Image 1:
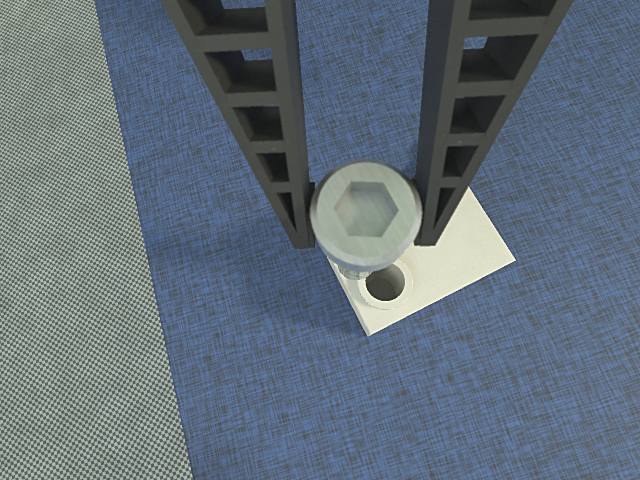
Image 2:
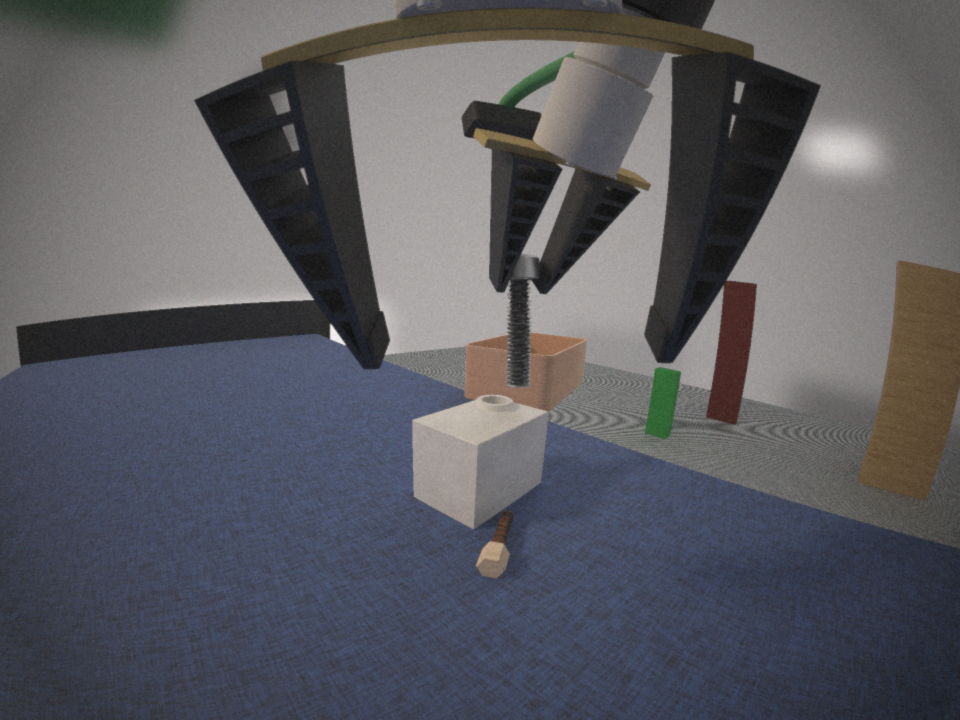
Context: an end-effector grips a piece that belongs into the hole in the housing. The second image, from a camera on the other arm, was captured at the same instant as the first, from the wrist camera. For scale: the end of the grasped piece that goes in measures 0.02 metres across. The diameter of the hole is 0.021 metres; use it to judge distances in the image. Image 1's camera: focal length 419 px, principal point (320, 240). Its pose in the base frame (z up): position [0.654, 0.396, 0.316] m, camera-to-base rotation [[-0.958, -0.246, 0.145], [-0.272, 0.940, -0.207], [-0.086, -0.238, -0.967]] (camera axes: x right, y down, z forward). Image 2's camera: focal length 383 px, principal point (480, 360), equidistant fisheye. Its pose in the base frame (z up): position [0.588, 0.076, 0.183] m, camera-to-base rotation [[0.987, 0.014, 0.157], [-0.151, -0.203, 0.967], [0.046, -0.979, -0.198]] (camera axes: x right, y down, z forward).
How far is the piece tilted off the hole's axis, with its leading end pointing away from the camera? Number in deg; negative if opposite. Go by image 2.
-1
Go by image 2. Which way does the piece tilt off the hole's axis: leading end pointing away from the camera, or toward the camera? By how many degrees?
toward, 1 degree
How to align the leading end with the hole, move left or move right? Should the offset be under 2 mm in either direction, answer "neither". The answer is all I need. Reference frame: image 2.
left
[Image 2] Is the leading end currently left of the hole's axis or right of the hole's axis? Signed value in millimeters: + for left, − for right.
-18
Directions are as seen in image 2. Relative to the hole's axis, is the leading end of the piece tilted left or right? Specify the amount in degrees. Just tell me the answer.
right, 3 degrees
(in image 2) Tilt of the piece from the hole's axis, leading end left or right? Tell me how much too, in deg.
right, 3 degrees
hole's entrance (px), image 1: (385, 281)
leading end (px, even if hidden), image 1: (355, 261)
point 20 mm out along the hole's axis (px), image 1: (387, 275)
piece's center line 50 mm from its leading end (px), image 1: (359, 243)
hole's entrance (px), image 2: (494, 399)
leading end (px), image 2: (517, 385)
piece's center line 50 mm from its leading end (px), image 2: (518, 321)
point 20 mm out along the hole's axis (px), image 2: (496, 375)
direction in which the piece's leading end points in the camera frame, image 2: [0.00, 0.99, 0.17]
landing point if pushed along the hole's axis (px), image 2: (516, 401)
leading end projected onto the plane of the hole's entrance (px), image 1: (355, 266)
